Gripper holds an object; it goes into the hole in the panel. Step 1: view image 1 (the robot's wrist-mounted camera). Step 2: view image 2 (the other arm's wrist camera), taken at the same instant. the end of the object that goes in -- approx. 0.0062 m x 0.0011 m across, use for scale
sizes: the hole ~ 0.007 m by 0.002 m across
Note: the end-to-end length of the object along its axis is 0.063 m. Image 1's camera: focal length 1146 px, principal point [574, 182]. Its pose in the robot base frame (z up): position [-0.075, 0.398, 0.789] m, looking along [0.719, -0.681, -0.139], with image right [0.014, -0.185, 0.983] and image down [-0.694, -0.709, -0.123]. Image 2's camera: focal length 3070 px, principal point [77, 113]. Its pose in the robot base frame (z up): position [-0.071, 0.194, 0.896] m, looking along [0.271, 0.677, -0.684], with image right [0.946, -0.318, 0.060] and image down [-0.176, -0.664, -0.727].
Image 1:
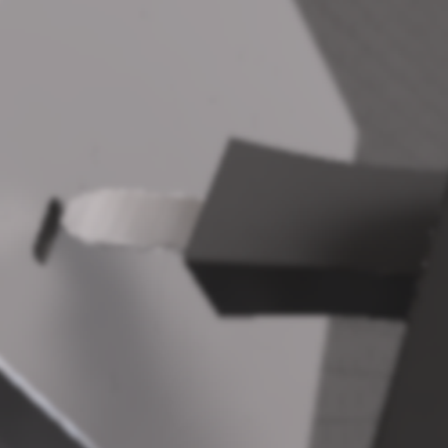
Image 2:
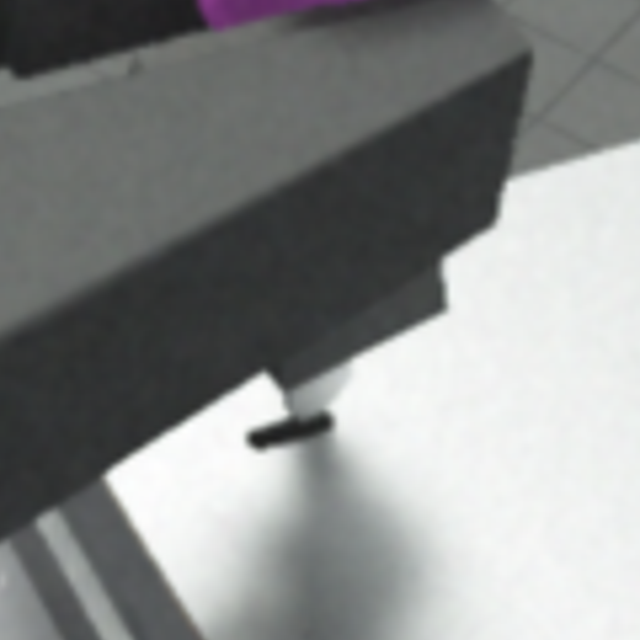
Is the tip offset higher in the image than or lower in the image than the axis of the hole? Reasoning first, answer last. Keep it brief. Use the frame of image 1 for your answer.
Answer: Tip at [67, 212], hole at [48, 230]
Gap along the axis ≈ 1.3 mm
Pushed straight in, it lands at [54, 214]
Its miss has a component of 15.1 px toward the top of the picture
Scale that way ≈ 10.33 px/mm
Offset = 15.1 / 10.33 = 1.5 mm
Final answer: Higher
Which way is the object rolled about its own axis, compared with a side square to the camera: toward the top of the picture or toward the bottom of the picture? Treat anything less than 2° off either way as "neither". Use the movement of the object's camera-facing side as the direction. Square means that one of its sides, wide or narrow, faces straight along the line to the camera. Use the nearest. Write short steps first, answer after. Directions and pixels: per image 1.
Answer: Across its tip, its midline runs from [60, 226] to [73, 199]
Square to the camera, that would run from [65, 228] to [69, 196]
So it's rolled about 31° toward the top of the picture
Final answer: Up
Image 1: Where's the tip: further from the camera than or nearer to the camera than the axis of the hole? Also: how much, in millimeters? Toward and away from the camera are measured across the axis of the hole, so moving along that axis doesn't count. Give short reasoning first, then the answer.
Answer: Image 1: tip at [67, 212], hole at [48, 230]
Image 2: tip at [315, 410], hole at [289, 429]
Let g be the gap along the axis, d the offset away from image 1's camera, and s the offset downward in image 1
s ≈ -1.5 mm
In image 1 it looks 1.8 mm out along the axis: 0.84 g + 0.54 d = 1.8
In image 2 it looks 1.7 mm across the axis (right is positive): 0.97 d - 0.23 s = 1.7
Solving: g = 1.2 mm, d = 1.4 mm
Final answer: 1.4 mm further
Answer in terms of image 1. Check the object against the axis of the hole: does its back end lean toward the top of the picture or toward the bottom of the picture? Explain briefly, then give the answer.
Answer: Tip at [67, 212]
30 mm back along its center line: [361, 241]
If it were straight, that would be at [359, 174]
The difference has a component of 66.8 px toward the bottom of the picture
At about 10.66 px/mm, that's 66.8 / 10.66 = 6.3 mm
Its back end leans asin(6.3 / 30) = 12° that way, so its tip points toward the top of the picture
Final answer: Down
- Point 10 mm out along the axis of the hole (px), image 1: [144, 218]
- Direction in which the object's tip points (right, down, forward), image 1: [-0.99, -0.09, 0.13]
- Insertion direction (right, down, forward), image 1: [-0.98, 0.12, 0.14]
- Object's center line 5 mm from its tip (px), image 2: [318, 376]
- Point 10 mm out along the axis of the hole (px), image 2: [304, 338]
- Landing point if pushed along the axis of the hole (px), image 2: [313, 422]
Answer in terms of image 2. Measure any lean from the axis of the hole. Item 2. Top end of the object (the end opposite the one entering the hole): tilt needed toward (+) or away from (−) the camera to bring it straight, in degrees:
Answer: -12°
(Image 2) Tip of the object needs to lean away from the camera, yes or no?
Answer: No
